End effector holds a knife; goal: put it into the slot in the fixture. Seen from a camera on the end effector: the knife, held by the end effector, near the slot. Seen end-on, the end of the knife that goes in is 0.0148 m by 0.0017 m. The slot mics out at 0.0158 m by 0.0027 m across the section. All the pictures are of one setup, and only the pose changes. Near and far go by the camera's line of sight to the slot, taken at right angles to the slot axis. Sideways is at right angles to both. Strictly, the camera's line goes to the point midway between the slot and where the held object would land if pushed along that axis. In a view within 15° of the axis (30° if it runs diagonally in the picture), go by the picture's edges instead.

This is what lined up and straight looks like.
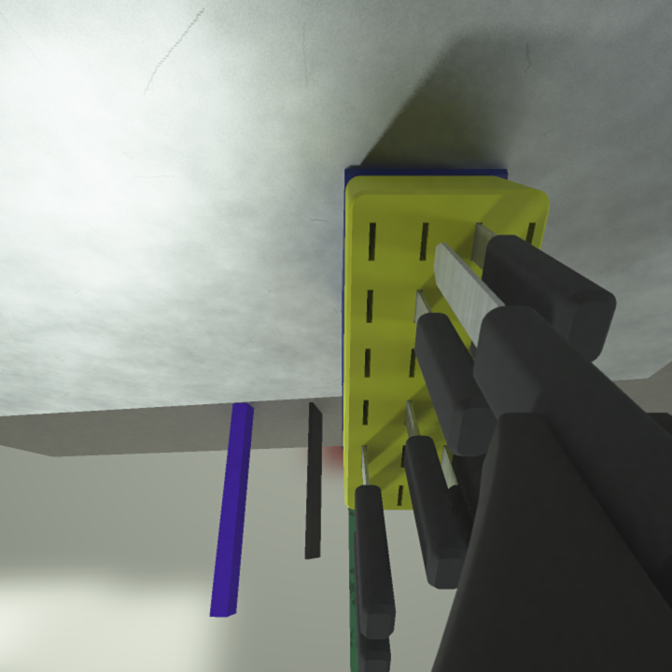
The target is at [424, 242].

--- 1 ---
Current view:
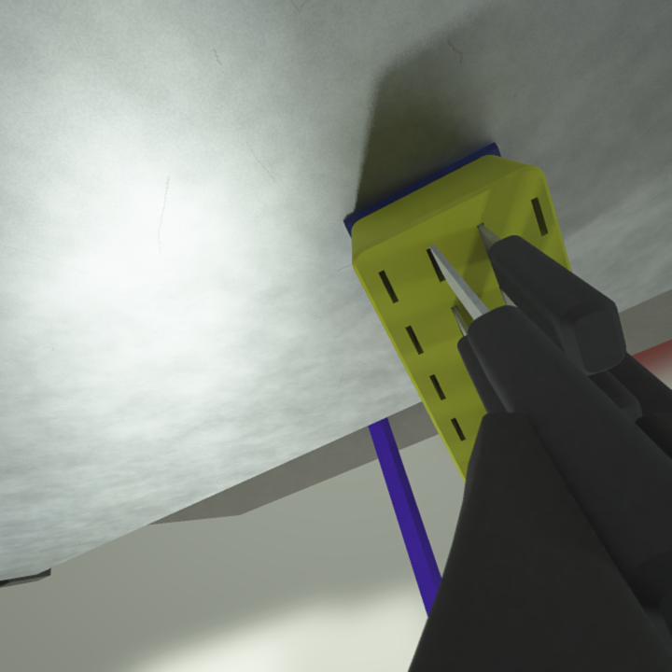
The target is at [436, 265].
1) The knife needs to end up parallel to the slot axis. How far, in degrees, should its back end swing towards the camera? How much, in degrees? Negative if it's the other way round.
0.0
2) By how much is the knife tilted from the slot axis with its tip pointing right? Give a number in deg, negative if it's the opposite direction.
-1.8
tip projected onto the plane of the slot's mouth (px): [427, 243]
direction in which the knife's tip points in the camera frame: [0.00, -0.45, 0.90]

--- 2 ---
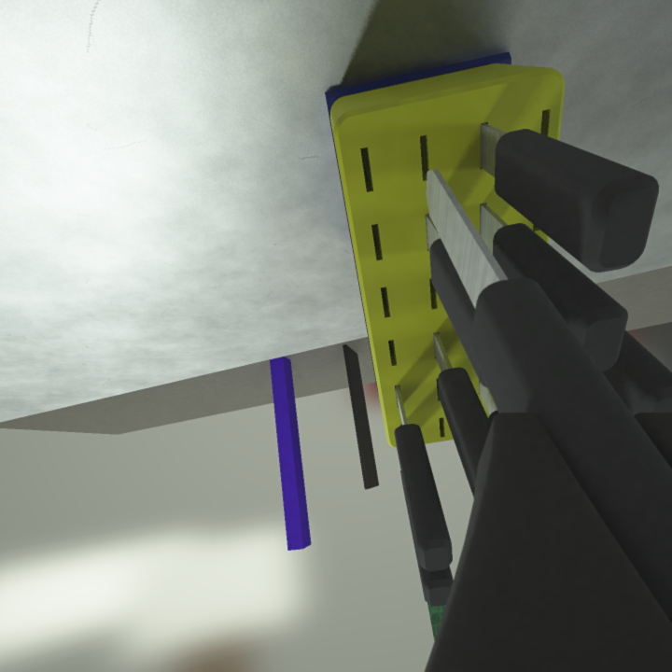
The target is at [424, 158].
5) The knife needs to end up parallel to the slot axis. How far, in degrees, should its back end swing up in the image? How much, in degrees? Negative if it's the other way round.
7.6
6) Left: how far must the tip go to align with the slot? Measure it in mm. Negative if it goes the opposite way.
-3.3
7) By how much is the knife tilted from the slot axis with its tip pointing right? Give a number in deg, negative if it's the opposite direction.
-1.3
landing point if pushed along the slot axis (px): [415, 167]
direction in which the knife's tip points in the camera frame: [-0.06, -0.67, 0.74]
